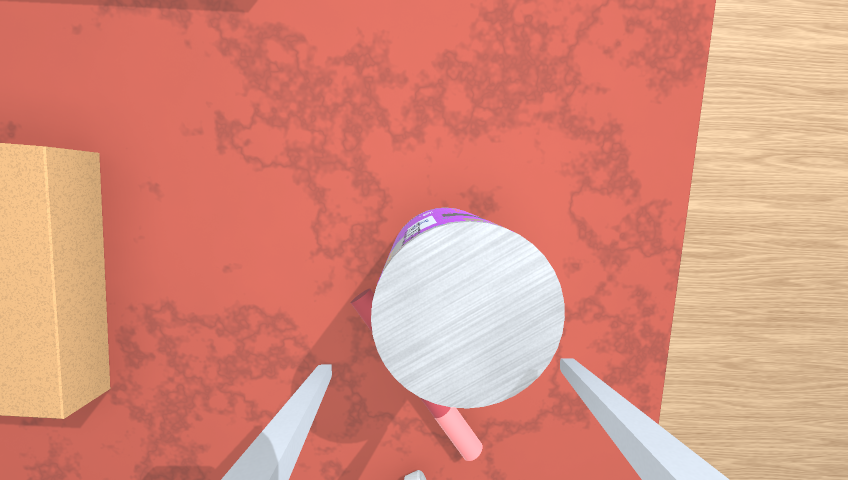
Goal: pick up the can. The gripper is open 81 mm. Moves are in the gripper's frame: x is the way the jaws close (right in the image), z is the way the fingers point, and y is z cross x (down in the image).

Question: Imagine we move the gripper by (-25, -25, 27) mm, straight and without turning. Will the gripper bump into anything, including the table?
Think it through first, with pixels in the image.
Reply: Path of the gripper's tip: (446, 366) to (380, 280)
Height above the table: 121 mm to 94 mm
After 19 mm, a finger hits the can at (529, 318).
Answer: Yes.

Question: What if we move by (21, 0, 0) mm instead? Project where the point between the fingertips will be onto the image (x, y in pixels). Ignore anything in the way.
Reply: (506, 364)

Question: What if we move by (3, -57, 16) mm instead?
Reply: (449, 204)

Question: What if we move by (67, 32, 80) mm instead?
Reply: (548, 347)

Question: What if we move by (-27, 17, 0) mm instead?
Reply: (372, 412)
